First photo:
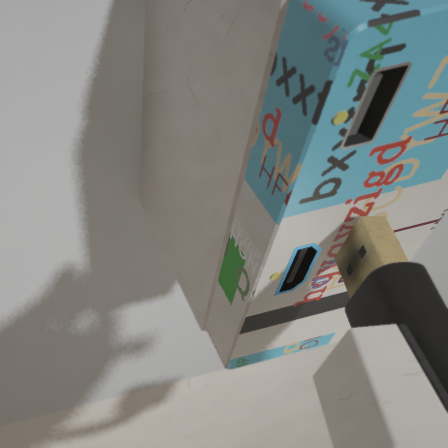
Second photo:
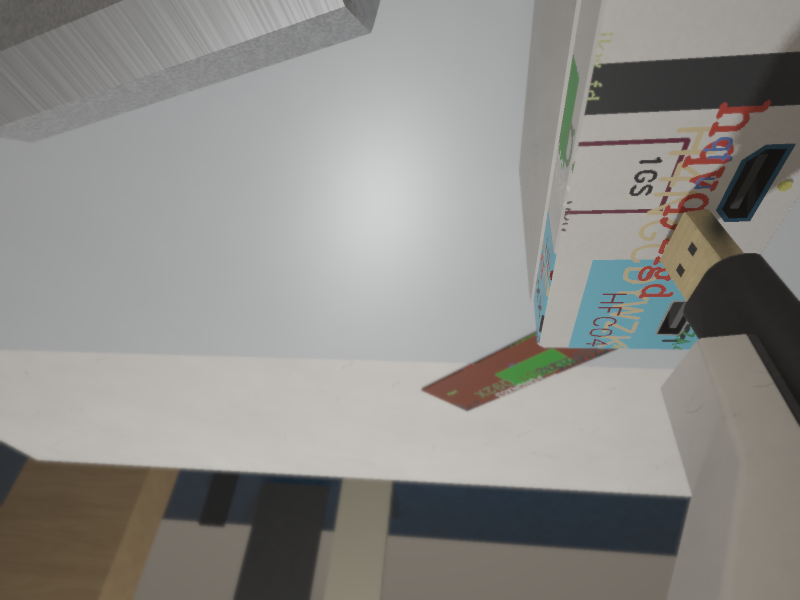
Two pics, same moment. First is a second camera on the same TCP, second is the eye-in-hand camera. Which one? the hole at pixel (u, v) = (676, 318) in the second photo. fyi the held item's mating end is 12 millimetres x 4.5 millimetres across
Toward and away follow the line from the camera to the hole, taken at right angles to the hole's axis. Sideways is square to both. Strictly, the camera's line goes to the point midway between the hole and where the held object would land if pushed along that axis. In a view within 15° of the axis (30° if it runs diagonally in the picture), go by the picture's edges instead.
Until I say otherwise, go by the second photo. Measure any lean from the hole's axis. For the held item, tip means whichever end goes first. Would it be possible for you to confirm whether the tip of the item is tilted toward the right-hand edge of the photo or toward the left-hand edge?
It is tilted toward the left-hand edge.
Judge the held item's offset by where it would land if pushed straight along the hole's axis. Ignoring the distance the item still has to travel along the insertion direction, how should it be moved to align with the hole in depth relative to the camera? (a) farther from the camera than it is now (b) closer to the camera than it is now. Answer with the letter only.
a
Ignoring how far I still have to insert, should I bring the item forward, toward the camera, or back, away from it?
I should bring it back.
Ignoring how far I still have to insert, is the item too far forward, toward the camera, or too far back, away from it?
It's too far forward.
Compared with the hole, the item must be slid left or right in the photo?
Left
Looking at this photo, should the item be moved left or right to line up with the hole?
It should be moved left.
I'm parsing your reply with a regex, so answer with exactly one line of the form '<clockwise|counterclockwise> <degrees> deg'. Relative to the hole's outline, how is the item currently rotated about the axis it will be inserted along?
clockwise 3.1 deg
